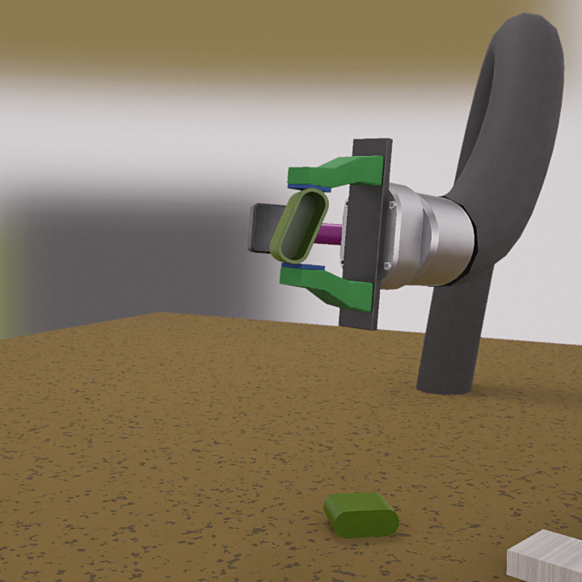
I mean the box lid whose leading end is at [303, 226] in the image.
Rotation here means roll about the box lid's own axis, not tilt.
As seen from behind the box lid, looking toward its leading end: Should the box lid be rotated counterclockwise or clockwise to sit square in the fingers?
Clockwise
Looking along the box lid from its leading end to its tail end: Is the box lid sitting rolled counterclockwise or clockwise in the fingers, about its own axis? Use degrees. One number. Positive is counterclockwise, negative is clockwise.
-19.3
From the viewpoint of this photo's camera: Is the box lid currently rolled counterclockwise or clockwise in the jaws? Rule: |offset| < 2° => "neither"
Clockwise
